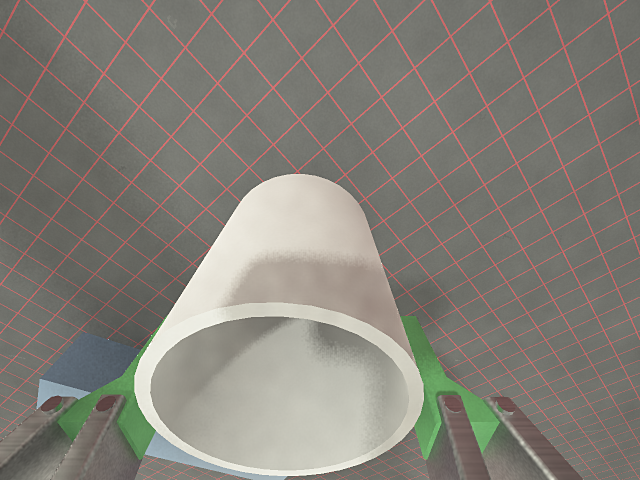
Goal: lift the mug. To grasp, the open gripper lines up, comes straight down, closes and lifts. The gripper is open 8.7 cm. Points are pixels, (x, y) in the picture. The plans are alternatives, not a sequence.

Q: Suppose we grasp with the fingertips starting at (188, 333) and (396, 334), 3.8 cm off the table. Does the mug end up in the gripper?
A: Yes.

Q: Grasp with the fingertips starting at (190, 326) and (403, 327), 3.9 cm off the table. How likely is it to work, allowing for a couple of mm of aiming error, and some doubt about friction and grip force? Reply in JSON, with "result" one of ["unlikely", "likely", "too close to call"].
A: {"result": "likely"}

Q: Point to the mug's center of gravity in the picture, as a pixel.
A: (289, 299)

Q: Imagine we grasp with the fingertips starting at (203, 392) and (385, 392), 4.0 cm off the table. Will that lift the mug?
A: Yes.

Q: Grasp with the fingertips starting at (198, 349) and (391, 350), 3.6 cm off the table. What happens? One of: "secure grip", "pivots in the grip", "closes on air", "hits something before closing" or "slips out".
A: secure grip

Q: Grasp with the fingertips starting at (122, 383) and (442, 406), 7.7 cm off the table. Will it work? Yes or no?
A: Yes

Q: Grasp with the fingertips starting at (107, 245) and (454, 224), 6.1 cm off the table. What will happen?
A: A finger catches its edge, and pushes it aside.

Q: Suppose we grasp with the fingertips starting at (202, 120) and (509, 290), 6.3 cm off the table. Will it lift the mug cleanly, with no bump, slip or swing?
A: No

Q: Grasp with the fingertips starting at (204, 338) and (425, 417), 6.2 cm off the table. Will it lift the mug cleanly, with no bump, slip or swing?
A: No.

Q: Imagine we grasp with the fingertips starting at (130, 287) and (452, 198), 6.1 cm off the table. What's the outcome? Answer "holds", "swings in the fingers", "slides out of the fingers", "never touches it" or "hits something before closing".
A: slides out of the fingers

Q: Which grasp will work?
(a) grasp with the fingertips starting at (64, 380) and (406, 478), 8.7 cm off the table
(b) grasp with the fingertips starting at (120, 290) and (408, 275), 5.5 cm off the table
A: (b)
